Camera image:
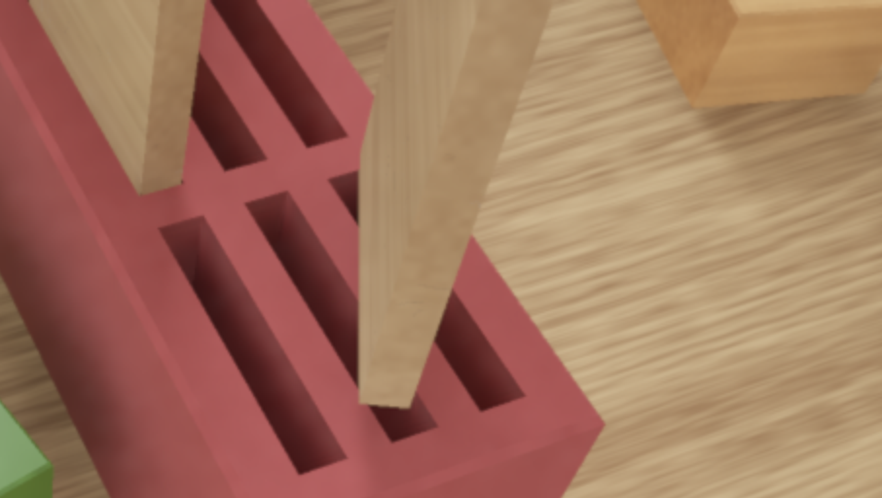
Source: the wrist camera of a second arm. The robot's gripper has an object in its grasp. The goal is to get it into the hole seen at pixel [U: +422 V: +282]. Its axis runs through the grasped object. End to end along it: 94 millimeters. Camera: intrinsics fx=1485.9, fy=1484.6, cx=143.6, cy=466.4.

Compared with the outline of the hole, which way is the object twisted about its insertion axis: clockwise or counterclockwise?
It's twisted clockwise.
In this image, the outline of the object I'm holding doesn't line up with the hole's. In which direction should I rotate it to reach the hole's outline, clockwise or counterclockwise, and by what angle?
Counterclockwise, 28°.
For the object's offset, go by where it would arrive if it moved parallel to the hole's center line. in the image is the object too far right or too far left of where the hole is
too far left
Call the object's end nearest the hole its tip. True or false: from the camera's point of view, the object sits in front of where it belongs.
True
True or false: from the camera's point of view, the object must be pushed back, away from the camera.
True
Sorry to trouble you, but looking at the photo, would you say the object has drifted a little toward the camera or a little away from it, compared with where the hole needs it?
toward
